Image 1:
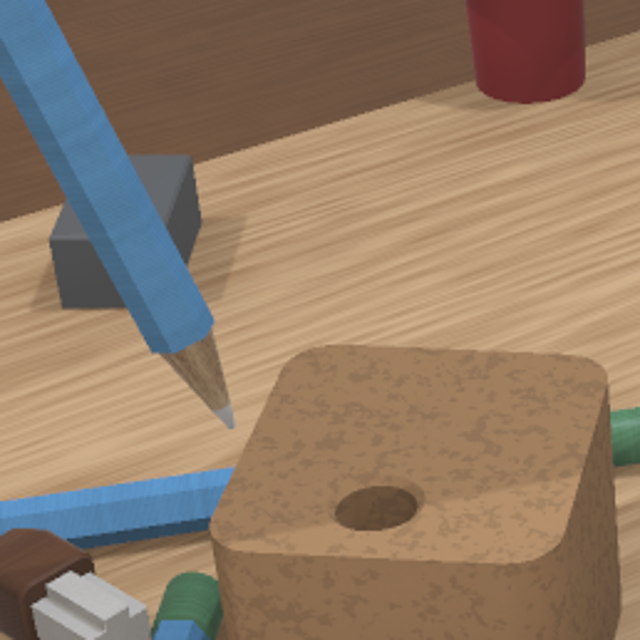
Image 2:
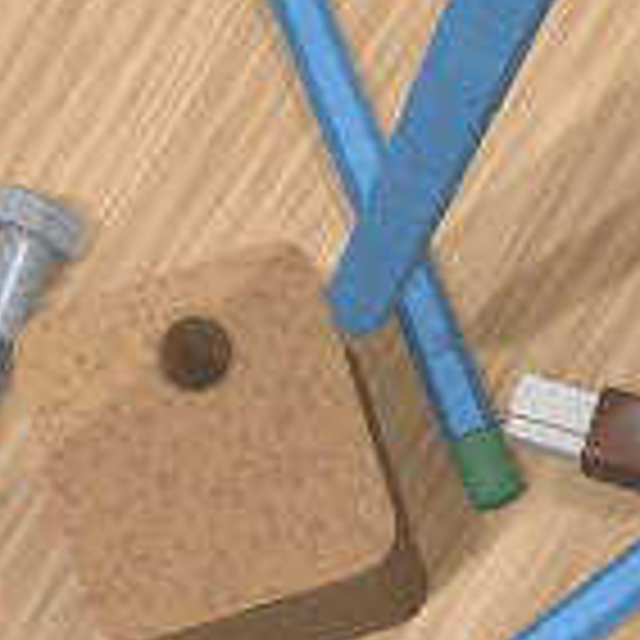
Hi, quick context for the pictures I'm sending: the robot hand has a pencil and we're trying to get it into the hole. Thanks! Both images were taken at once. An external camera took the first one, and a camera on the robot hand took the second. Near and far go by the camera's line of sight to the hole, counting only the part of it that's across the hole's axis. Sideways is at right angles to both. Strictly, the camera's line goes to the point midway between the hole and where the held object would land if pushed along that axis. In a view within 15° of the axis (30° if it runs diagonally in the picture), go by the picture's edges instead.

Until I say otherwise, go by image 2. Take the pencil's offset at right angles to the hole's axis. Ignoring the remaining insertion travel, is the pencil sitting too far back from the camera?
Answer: No.
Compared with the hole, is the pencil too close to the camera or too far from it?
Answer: Too close
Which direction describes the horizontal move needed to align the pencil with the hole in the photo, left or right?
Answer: Left
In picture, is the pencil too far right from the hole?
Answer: Yes
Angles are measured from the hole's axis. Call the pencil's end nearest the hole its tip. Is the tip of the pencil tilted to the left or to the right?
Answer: The tip is tilted to the left.
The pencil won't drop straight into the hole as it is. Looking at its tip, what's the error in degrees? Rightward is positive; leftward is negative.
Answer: -19°
